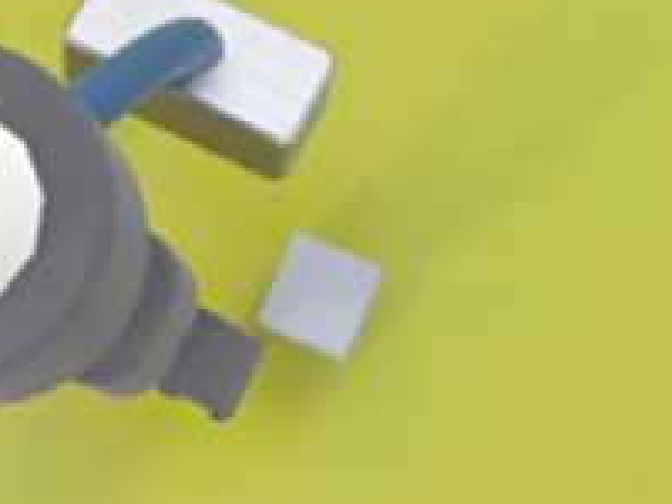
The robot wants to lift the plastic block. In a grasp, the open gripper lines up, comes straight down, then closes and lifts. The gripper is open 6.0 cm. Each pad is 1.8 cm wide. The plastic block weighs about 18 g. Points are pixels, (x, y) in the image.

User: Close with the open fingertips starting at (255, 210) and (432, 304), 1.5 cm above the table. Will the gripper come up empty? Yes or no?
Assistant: No
